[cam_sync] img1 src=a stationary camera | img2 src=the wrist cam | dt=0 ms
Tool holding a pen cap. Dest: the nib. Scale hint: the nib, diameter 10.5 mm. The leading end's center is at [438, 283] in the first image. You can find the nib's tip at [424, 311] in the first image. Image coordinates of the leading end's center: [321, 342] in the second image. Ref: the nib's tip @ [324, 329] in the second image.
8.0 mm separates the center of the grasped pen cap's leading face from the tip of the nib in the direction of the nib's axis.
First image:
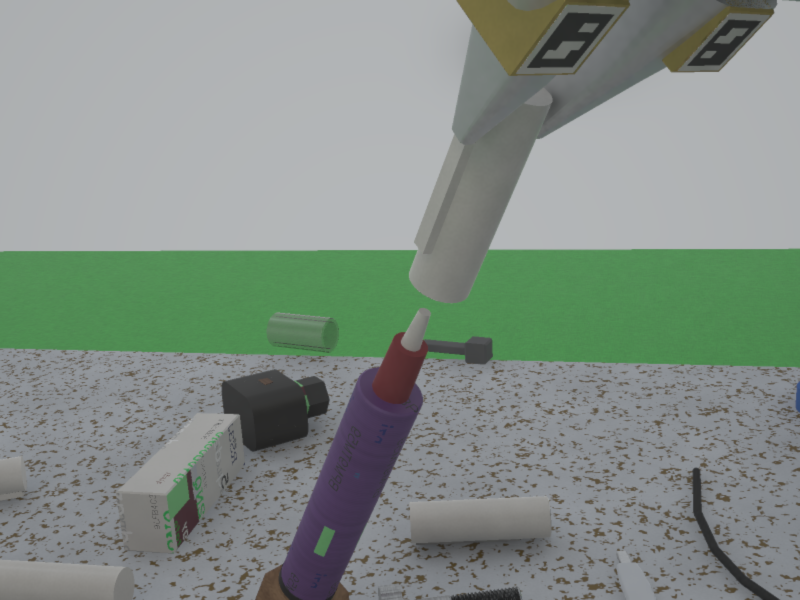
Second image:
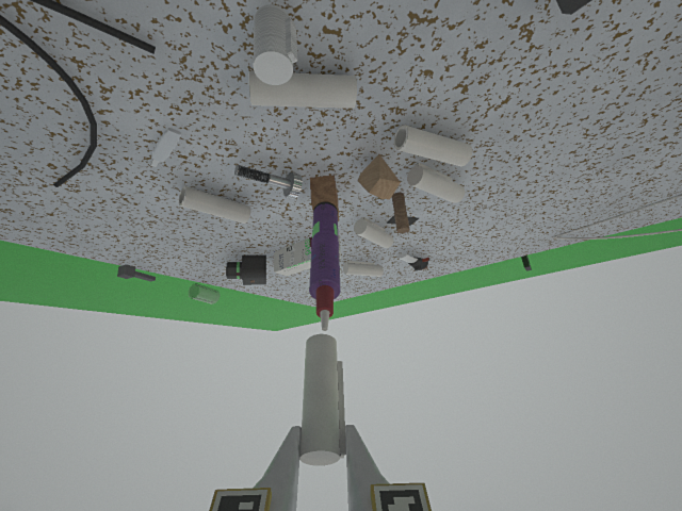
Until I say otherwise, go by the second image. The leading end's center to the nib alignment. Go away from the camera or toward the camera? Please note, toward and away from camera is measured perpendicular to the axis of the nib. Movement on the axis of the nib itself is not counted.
toward
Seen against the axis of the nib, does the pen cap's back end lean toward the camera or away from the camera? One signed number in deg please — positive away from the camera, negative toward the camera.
1
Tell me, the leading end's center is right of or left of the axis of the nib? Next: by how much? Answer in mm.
left, 1.7 mm
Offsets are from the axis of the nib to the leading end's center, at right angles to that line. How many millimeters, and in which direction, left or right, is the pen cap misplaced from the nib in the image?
1.7 mm, left
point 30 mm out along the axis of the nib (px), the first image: [467, 213]
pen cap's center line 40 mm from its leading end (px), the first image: [496, 141]
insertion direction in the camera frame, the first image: [-0.31, 0.76, 0.57]
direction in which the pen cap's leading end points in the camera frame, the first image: [-0.29, 0.77, 0.56]
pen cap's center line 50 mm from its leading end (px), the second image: [320, 449]
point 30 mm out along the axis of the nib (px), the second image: [324, 381]
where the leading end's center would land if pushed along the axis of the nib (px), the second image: [321, 330]
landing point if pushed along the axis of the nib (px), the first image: [427, 308]
